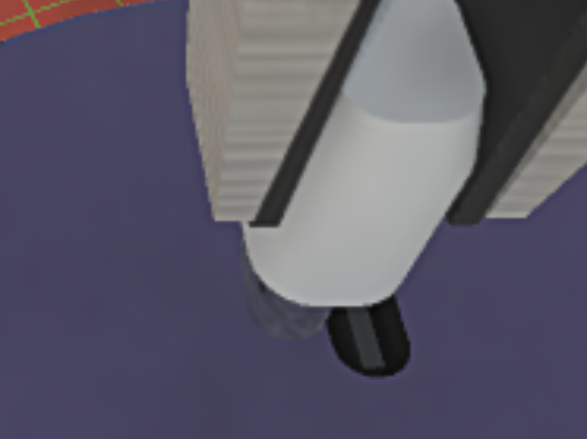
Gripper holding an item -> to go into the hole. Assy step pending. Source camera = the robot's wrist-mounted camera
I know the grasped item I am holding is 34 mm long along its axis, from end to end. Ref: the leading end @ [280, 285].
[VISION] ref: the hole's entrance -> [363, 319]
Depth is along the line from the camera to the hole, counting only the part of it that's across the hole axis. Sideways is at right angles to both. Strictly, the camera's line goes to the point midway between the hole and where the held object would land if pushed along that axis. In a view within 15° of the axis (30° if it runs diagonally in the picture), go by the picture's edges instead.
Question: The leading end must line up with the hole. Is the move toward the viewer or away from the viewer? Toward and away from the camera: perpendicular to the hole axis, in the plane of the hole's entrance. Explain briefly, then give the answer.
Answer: Leading end at [280, 285], hole at [363, 319]
Gap along the axis ≈ 7.6 mm
Pushed straight in, it lands at [260, 325]
Its miss has a component of 52.6 px toward the viewer
Scale that way ≈ 8.61 px/mm
Offset = 52.6 / 8.61 = 6.1 mm
=> away

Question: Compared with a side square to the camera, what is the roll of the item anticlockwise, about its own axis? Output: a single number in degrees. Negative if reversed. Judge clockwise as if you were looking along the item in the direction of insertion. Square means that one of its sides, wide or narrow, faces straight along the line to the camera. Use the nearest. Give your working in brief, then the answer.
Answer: Across its leading end, its midline runs from [242, 285] to [317, 284]
Square to the camera, that would run from [244, 268] to [316, 301]
So it's rolled about 32° anticlockwise
=> 32

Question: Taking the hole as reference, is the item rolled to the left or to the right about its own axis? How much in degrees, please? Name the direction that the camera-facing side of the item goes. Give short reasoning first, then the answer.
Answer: Across its leading end, its midline runs from [242, 285] to [317, 284]
Matched to the hole, that would run from [243, 286] to [317, 283]
So it's rolled about 2° to the left
=> left, 2 degrees

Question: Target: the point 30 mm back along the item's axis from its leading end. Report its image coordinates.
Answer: [381, 77]

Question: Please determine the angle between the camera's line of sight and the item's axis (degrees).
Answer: 34 degrees
